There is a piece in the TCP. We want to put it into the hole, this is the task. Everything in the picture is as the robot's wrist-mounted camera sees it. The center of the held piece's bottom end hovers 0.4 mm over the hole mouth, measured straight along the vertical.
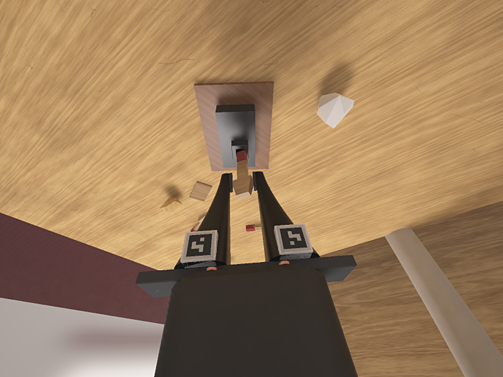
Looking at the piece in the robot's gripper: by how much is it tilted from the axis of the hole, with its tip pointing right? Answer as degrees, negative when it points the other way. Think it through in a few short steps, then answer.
Tip at (241,154)
50 mm back along its center line: (243,189)
If it were straight, that would be at (242,191)
The difference has a component of 0.3 px right
At about 1.27 px/mm, that's 0.3 / 1.27 = 0.2 mm
Its tail end leans asin(0.2 / 50) = 0° that way
=> 0
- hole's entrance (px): (240,152)
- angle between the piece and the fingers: 3°
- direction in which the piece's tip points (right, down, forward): [-0.06, -0.68, 0.73]
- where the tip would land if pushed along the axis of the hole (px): (241,154)
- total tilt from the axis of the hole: 2°
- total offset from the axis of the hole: 2.3 mm
